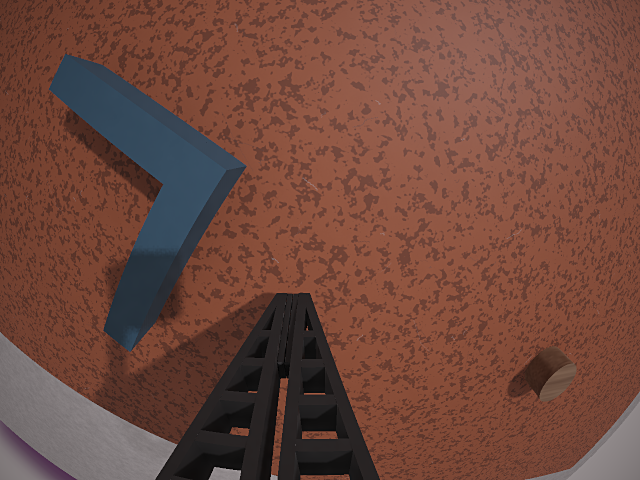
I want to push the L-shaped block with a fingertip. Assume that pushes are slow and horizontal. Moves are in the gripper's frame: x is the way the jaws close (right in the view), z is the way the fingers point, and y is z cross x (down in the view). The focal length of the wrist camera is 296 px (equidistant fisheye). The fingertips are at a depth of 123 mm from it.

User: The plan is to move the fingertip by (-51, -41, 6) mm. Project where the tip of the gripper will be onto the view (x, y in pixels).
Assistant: (169, 209)

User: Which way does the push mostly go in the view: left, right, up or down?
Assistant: left

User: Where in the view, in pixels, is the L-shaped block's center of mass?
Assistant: (142, 191)

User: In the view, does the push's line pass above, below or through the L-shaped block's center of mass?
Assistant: Through it

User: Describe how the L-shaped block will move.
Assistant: It slides along with almost no turn.

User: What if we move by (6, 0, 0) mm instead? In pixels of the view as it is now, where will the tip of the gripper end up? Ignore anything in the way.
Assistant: (307, 300)

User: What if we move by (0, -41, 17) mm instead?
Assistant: (291, 195)

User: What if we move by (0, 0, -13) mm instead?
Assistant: (291, 321)
